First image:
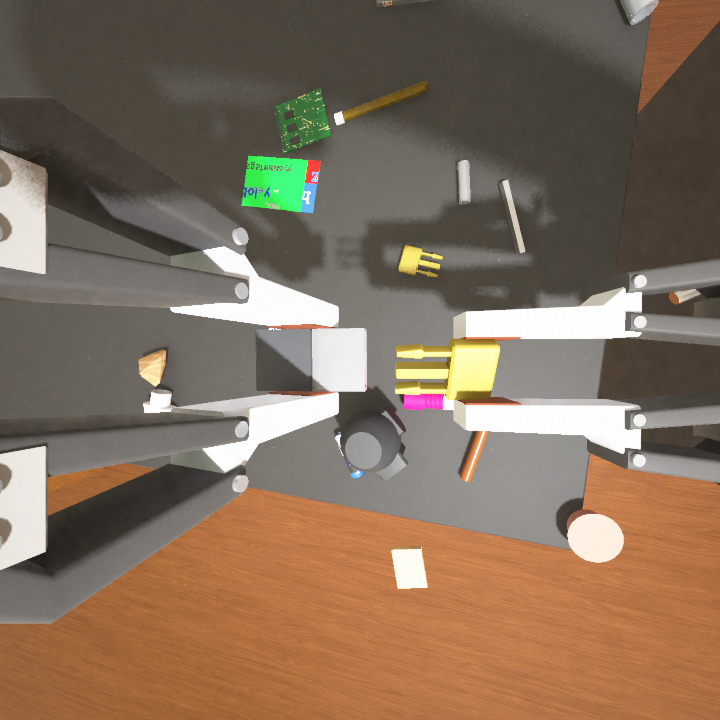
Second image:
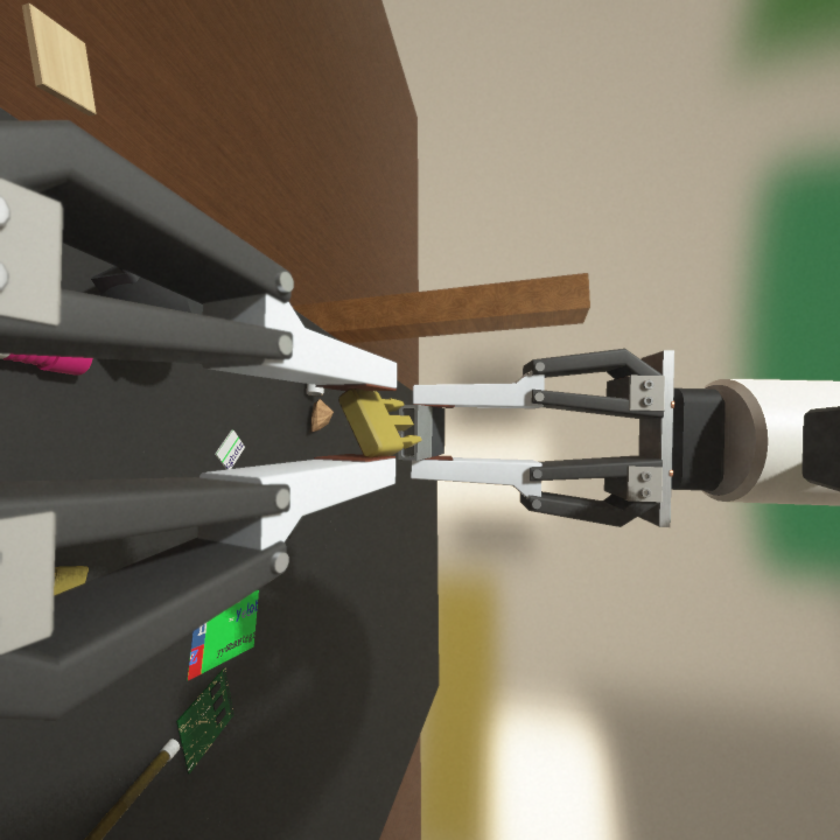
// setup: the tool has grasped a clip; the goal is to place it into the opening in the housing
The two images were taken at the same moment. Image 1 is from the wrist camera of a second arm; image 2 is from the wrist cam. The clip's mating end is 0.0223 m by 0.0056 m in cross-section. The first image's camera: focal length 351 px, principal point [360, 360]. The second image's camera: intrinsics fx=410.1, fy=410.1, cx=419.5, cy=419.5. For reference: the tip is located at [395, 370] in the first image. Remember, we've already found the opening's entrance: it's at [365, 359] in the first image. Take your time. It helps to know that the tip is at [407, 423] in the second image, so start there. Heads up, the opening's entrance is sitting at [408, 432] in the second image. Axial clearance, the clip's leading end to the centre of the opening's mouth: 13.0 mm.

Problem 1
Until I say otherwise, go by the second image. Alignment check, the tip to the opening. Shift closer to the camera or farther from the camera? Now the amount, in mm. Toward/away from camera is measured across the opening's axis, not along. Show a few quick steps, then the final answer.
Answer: The second image: tip at [407, 423], opening at [408, 432]
The first image: tip at [395, 370], opening at [365, 359]
Let g be the gap along the axis, d the offset away from the second image's camera, and s the offset downward in the second image
s ≈ -4.1 mm
In the second image it looks 0.2 mm out along the axis: 0.36 g + 0.93 d + 0.03 s = 0.2
In the first image it looks 12.4 mm out along the axis: 0.99 g + 0.11 d - 0.01 s = 12.4
Solving: g = 13.0 mm, d = -4.7 mm
=> farther, 4.7 mm
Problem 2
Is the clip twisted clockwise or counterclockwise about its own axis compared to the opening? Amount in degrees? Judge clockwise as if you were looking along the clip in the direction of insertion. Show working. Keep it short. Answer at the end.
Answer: Across its tip, its midline runs from [397, 404] to [417, 443]
Matched to the opening, that would run from [407, 401] to [406, 446]
So it's rolled about 30° counterclockwise
=> counterclockwise, 30°
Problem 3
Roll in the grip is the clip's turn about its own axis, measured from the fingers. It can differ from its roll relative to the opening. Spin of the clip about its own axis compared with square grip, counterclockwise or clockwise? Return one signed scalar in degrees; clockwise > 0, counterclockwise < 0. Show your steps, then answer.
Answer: Across its tip, its midline runs from [397, 404] to [417, 443]
Square in the fingers, that would run from [407, 401] to [406, 446]
So it's rolled about 30° counterclockwise
=> -30
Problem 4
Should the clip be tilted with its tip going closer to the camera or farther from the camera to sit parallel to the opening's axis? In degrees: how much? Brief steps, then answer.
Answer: Tip at [407, 423]
30 mm back along its center line: [372, 423]
If it were straight, that would be at [378, 423]
The difference has a component of 6.3 px farther from the camera
At about 2.4 px/mm, that's 6.3 / 2.4 = 2.6 mm
Its tail end leans asin(2.6 / 30) = 5° that way, so its tip points closer to the camera
=> farther, 5°
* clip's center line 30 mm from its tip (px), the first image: [469, 370]
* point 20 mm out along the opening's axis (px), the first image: [412, 359]
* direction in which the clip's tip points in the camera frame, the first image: [-1.00, 0.00, 0.04]
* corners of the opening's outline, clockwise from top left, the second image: [401, 408], [414, 408], [414, 457], [401, 456]
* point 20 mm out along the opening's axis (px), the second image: [391, 433]
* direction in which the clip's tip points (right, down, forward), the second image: [0.42, 0.01, 0.91]
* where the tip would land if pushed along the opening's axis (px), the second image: [417, 423]
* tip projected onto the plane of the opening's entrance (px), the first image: [364, 370]
